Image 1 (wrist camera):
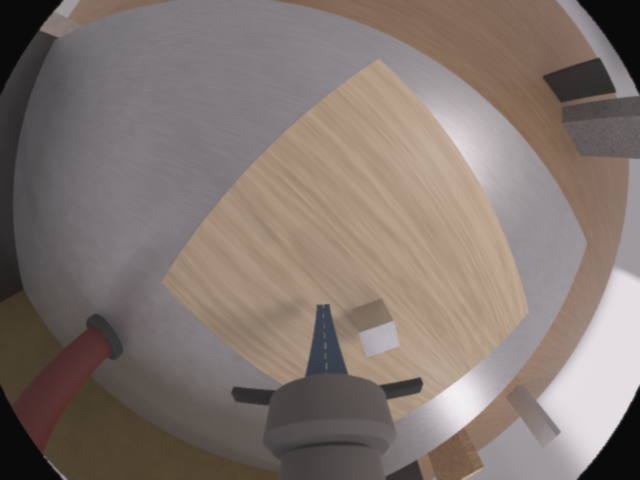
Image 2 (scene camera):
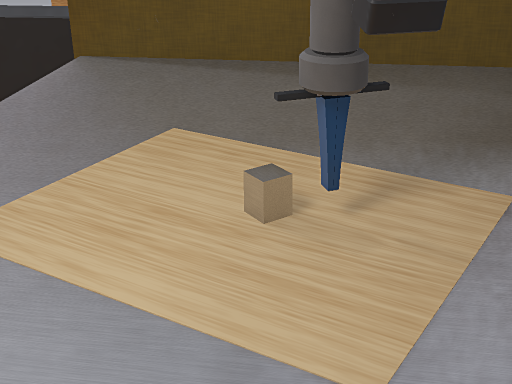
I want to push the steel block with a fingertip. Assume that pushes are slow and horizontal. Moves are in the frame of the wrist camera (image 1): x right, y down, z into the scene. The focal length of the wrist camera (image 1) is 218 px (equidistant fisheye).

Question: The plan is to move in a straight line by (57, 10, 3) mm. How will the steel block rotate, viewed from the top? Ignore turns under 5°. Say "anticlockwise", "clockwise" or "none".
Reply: clockwise
